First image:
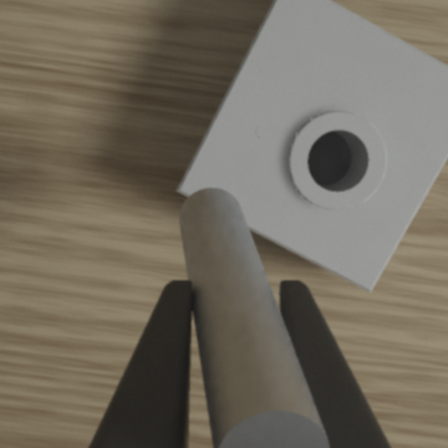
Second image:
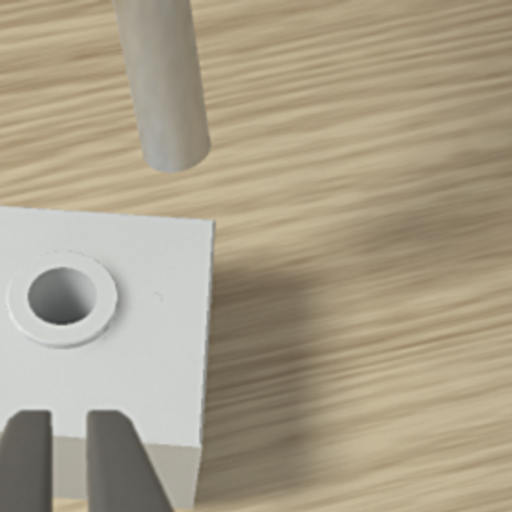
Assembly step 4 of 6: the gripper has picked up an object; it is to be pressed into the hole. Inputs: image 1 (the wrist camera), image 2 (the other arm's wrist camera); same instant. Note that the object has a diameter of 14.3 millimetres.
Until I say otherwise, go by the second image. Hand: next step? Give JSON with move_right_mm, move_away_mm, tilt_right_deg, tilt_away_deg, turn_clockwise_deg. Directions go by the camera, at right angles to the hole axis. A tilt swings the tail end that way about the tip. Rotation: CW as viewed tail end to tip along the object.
{"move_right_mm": -23.6, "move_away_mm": -23.7, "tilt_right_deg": 11, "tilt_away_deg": -10, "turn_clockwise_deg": 0}
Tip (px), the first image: (210, 218)
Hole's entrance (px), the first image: (338, 161)
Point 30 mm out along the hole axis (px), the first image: (359, 165)
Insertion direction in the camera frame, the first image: [0.00, -0.20, 0.98]
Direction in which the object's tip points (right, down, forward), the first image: [-0.10, -0.42, 0.90]
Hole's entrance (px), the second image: (62, 296)
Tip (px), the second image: (176, 149)
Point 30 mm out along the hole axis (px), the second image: (58, 209)
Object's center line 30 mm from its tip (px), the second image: (156, 27)
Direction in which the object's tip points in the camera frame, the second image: [0.21, 0.61, 0.76]
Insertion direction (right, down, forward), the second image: [0.04, 0.47, 0.88]
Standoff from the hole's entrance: 20.3 mm
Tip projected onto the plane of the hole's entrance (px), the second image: (171, 209)
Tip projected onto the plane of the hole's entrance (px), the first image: (211, 210)
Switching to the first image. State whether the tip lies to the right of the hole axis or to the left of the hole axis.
Left
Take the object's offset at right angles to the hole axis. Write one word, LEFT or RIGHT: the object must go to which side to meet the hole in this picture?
RIGHT
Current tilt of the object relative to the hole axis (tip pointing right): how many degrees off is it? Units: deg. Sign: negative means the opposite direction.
-5
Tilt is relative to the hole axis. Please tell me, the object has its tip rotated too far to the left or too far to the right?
Too far to the left.
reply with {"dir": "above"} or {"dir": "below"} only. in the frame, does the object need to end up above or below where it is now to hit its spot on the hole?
{"dir": "above"}
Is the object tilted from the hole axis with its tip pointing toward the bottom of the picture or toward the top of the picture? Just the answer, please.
Up
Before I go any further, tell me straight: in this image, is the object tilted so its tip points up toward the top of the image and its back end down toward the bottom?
Yes
